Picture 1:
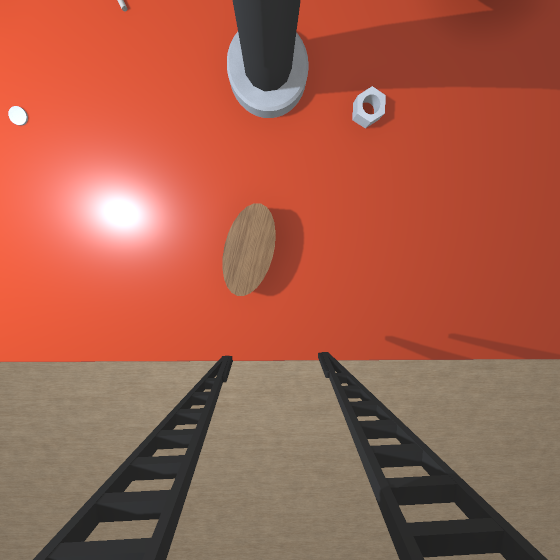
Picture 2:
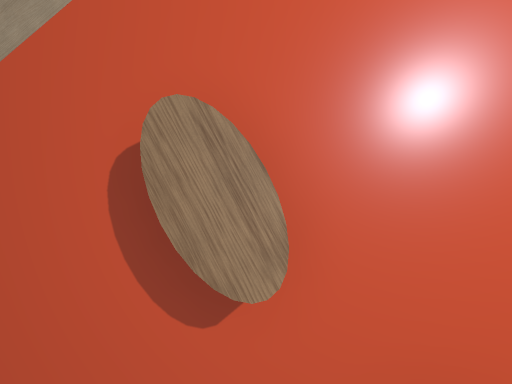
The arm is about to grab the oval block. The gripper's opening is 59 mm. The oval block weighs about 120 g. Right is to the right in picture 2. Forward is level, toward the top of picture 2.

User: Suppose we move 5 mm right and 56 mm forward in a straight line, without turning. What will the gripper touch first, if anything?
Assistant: Nothing
